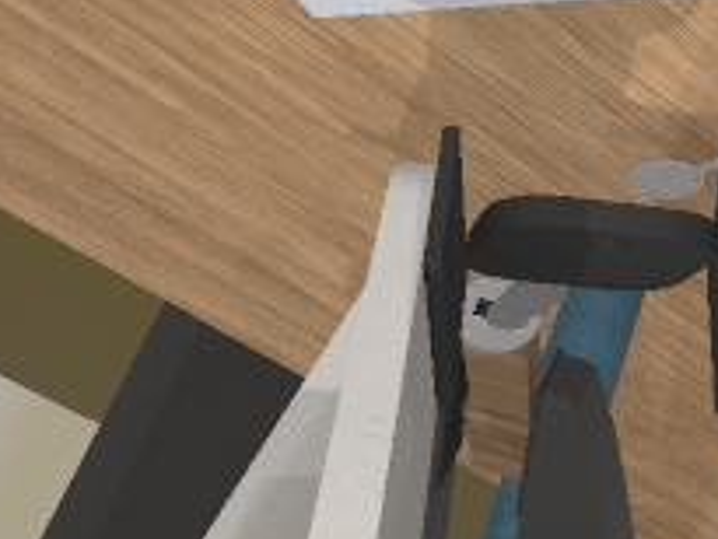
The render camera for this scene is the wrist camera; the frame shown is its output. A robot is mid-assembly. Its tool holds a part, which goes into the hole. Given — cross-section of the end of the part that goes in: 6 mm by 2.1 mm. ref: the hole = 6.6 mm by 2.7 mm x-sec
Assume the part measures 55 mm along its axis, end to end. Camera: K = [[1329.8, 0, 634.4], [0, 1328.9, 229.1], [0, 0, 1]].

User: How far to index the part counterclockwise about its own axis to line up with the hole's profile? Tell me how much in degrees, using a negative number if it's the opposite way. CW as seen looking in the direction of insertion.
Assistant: -17

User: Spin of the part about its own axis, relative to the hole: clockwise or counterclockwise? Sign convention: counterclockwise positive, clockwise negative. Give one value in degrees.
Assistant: 17

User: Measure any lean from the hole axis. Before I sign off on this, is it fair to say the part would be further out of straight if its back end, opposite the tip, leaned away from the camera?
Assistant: No

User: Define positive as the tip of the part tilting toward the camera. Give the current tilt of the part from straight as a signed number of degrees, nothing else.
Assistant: -16

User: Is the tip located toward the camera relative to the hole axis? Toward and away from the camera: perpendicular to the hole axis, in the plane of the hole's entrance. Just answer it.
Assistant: yes

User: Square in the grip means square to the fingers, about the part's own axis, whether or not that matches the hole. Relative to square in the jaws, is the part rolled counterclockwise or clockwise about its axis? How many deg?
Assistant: 1 degree clockwise

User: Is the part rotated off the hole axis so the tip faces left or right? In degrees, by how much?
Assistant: 12 degrees left

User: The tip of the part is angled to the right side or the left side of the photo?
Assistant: It is angled to the left side.

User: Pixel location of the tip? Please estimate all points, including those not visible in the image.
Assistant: (505, 322)

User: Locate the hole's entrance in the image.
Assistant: (498, 312)

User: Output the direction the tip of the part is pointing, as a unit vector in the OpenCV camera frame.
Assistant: [-0.29, 0.25, 0.92]

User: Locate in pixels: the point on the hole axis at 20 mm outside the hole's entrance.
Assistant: (491, 243)

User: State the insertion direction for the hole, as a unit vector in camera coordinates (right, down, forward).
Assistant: [-0.05, 0.49, 0.87]

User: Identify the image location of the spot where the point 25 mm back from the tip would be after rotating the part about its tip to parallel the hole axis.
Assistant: (497, 230)

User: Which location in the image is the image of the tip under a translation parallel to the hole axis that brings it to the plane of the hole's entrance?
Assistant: (506, 337)
